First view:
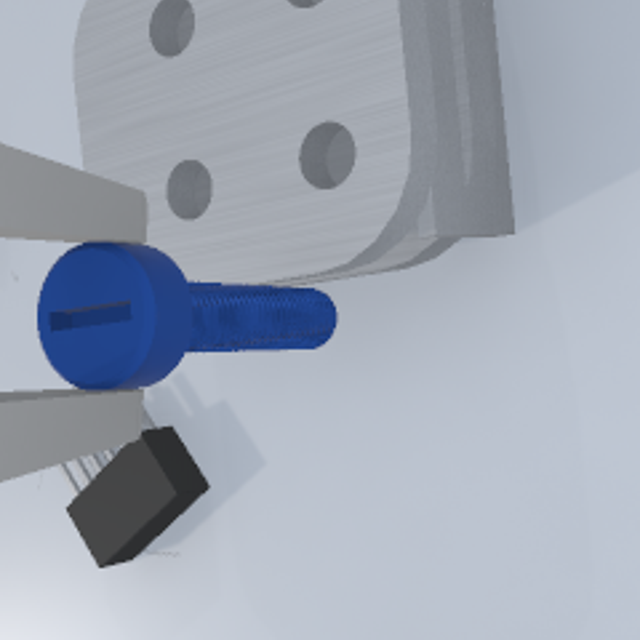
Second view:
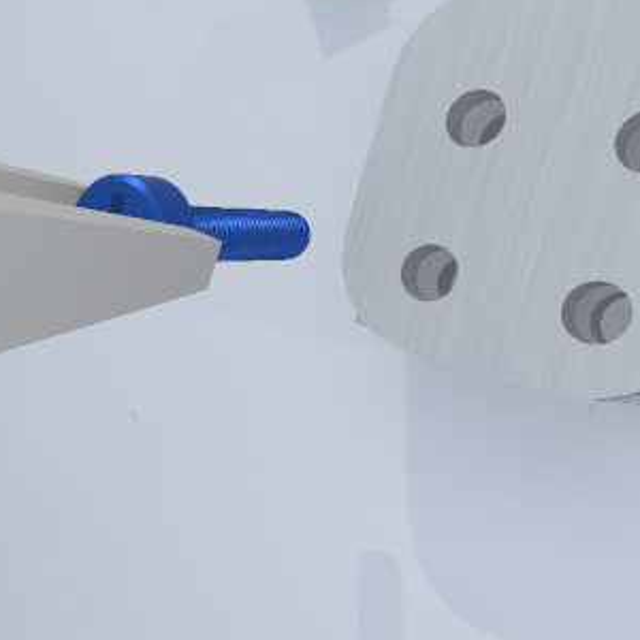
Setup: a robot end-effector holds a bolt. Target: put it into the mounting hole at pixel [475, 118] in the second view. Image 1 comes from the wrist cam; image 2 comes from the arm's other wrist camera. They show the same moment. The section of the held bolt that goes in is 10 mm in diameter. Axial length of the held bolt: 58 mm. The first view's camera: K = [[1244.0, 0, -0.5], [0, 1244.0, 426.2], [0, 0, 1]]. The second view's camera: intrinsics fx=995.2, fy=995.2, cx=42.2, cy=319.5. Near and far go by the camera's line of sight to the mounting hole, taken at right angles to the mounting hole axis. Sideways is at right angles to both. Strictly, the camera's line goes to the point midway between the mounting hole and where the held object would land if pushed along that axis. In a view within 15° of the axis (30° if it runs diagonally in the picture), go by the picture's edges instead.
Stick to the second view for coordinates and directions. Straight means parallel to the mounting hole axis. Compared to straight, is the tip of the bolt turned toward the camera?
No
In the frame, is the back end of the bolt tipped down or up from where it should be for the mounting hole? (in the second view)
down
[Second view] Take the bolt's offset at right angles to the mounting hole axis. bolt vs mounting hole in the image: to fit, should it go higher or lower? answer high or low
high
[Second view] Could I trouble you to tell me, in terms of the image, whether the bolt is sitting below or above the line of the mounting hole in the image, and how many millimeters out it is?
Below, 34 mm
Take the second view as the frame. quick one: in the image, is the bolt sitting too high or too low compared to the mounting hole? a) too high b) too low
b
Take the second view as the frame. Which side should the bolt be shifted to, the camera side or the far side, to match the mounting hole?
The camera side, 20 mm.
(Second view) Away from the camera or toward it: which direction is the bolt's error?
Away from the camera.
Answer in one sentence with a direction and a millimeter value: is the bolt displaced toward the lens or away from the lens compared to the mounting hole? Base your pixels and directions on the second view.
It is displaced 20 mm away from the lens.
